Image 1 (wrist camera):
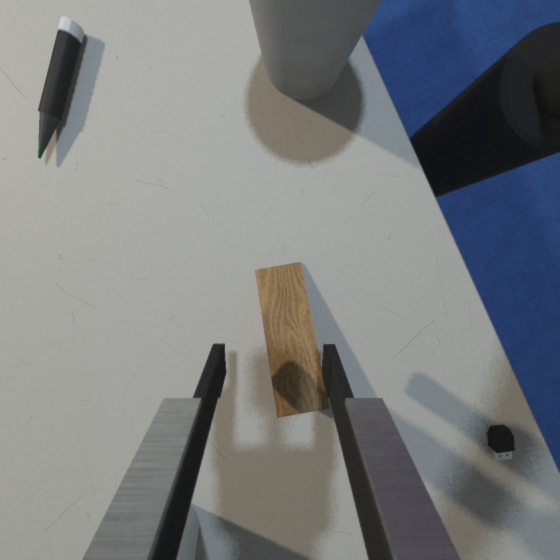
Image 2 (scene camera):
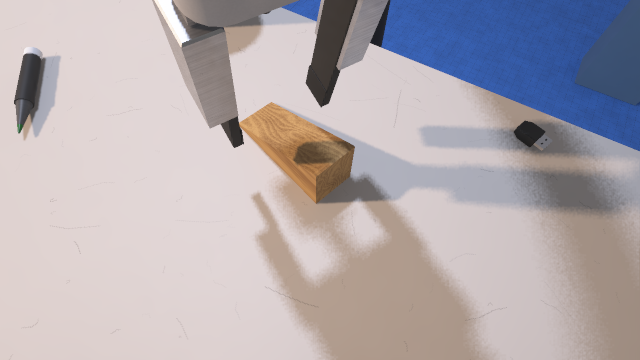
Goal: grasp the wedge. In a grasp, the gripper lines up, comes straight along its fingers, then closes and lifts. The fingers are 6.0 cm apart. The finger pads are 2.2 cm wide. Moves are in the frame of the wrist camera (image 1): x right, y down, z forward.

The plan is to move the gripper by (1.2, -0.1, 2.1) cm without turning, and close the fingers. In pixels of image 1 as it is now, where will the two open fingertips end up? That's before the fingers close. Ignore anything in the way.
(248, 348) and (335, 348)

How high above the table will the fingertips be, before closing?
4.1 cm

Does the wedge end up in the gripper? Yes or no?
No
